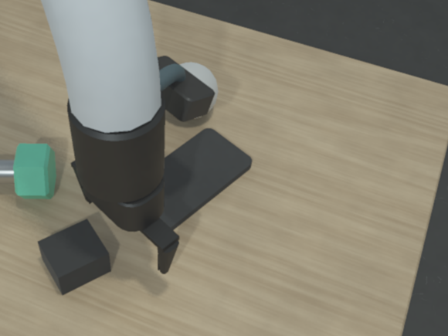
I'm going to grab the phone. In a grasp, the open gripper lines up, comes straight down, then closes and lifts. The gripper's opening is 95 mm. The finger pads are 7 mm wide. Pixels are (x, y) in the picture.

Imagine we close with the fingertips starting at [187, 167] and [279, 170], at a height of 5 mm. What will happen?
A finger hits the phone on the way in.
